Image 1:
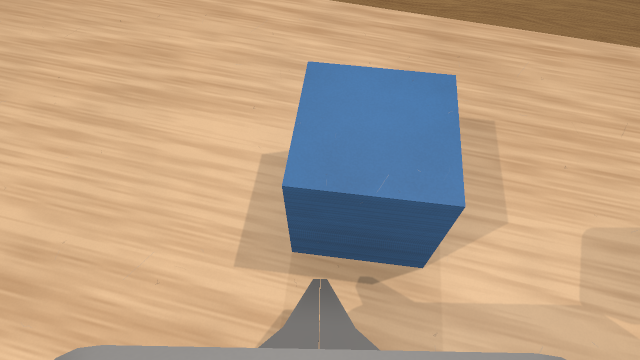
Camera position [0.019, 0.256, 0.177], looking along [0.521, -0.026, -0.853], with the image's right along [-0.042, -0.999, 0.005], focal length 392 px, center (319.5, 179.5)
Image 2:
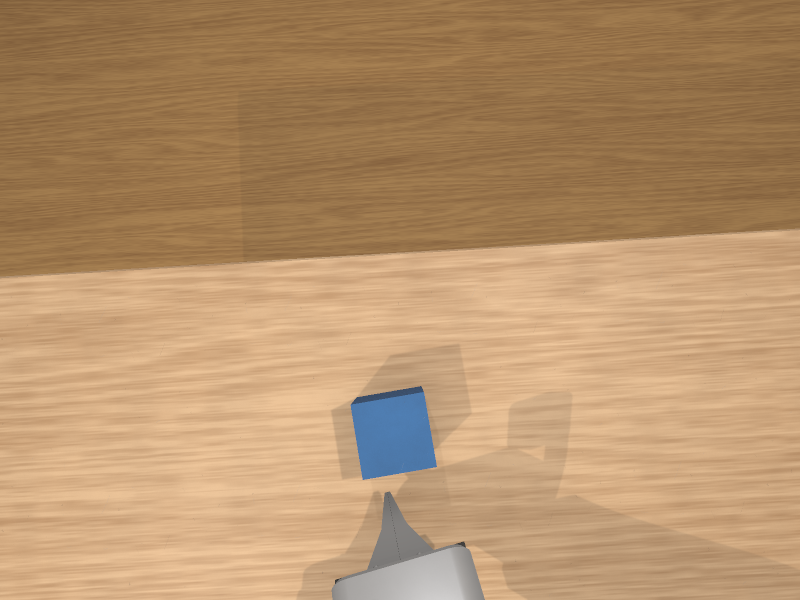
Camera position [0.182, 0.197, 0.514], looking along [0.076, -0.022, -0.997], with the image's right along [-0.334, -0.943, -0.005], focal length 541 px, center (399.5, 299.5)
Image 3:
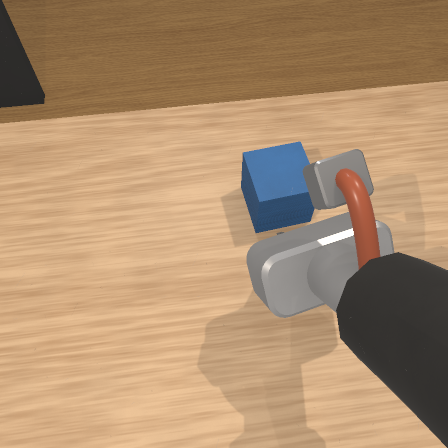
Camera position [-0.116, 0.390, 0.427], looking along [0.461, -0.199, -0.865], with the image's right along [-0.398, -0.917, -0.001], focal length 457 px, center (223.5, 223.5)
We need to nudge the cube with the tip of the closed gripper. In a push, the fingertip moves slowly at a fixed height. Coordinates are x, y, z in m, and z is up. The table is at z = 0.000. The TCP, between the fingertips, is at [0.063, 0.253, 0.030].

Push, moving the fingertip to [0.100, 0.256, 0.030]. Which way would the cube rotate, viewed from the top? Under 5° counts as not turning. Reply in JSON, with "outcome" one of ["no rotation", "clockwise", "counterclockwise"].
{"outcome": "clockwise"}

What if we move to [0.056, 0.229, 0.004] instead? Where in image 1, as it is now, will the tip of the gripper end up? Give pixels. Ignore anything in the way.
[376, 315]

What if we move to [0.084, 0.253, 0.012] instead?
[317, 248]

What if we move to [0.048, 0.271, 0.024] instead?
[273, 329]
